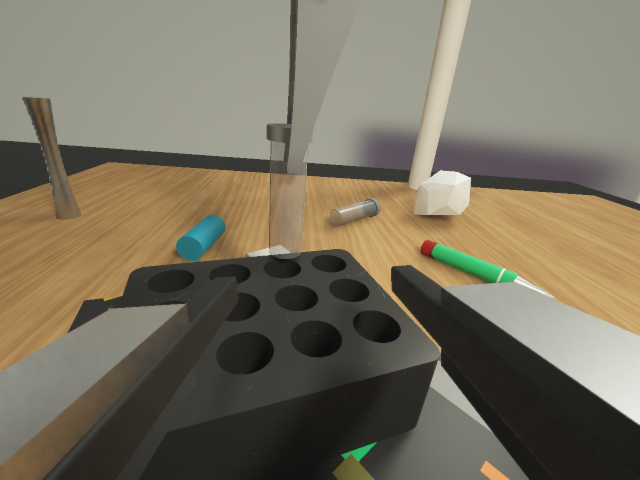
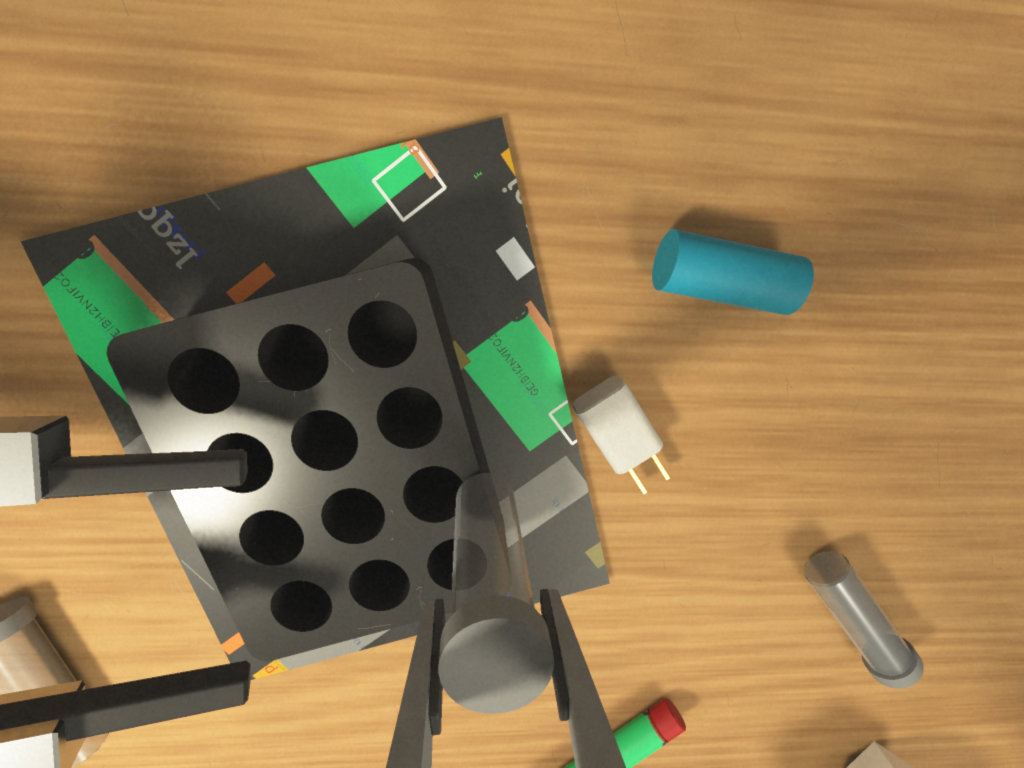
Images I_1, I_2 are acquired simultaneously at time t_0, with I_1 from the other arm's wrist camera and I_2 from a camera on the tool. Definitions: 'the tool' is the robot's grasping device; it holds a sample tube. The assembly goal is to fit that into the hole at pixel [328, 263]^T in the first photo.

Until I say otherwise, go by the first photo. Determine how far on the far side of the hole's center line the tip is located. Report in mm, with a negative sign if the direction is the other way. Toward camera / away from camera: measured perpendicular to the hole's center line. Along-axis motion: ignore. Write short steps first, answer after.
The first photo: tip at (285, 252), hole at (328, 263)
The second photo: tip at (485, 498), hole at (457, 564)
Let g be the gap along the axis, d the offset away from the first photo's camera, and s the offset to the right in the first photo
s ≈ -30.4 mm
In the first photo it looks 4.0 mm out along the axis: 0.88 g + 0.48 d + 0.04 s = 4.0
In the second photo it looks 9.9 mm across the axis (right is positive): 1.0 d - 0.05 s = 9.9
Solving: g = 1.4 mm, d = 8.4 mm
Answer: 8.4
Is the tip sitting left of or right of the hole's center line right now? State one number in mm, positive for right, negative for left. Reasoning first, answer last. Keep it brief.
Tip at (285, 252), hole at (328, 263)
Gap along the axis ≈ 1.3 mm
Pushed straight in, it lands at (285, 254)
Its miss has a component of 44.4 px left
Scale that way ≈ 1.46 px/mm
Offset = 44.4 / 1.46 = 30.4 mm
Answer: -30.4
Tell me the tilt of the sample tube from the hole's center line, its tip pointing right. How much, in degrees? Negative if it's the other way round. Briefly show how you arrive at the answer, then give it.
Tip at (285, 252)
50 mm back along its center line: (287, 181)
If it were straight, that would be at (287, 181)
The difference has a component of 0.0 px left
At about 1.61 px/mm, that's 0.0 / 1.61 = 0.0 mm
Its tail end leans asin(0.0 / 50) = 0° that way
Answer: 0
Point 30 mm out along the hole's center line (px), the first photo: (333, 221)
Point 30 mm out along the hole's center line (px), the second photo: (455, 616)
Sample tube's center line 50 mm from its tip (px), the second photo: (490, 579)
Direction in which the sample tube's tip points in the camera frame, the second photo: [-0.08, -0.26, 0.96]
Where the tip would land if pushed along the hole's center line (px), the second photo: (485, 497)
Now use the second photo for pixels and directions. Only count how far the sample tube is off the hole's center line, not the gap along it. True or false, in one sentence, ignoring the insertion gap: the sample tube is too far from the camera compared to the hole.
False, it is not too far from the camera.
